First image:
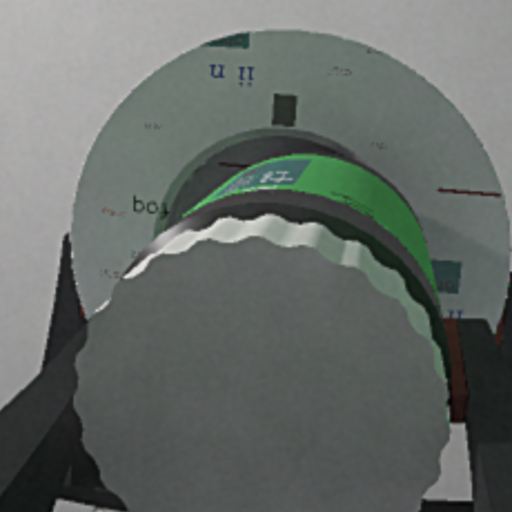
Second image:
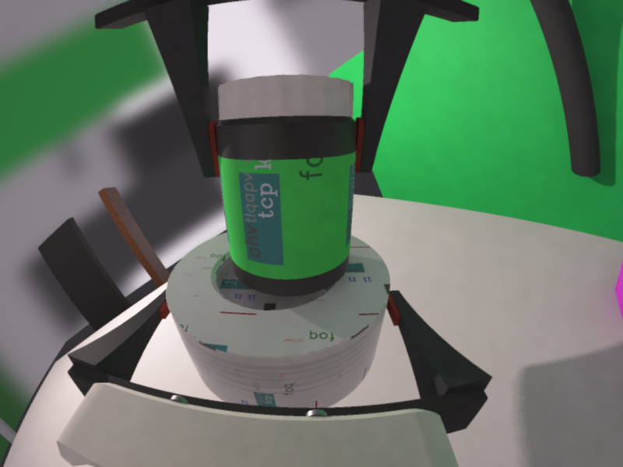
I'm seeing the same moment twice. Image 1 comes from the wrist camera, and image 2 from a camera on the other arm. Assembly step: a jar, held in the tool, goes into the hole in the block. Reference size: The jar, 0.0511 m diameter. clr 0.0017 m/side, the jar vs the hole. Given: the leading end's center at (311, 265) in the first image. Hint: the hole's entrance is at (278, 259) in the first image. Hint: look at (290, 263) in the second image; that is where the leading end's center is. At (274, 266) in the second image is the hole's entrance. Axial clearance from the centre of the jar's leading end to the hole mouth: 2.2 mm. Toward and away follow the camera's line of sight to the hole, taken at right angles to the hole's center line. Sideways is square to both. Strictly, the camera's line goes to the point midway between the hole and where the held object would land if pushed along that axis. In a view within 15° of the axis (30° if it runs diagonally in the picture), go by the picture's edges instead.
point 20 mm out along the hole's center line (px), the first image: (264, 285)
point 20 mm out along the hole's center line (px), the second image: (271, 226)
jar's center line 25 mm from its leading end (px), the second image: (288, 210)
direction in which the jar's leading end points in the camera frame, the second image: [0.00, 0.90, 0.43]
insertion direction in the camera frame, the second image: [0.00, 0.90, 0.43]
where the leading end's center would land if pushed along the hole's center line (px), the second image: (290, 267)
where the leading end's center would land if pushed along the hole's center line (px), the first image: (311, 263)

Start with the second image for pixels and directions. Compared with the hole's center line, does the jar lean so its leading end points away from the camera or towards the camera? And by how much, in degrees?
0 deg

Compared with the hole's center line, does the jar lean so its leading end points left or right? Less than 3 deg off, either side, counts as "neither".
neither

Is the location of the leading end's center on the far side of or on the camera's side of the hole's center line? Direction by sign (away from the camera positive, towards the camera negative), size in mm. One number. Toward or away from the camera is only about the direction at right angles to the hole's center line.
-1
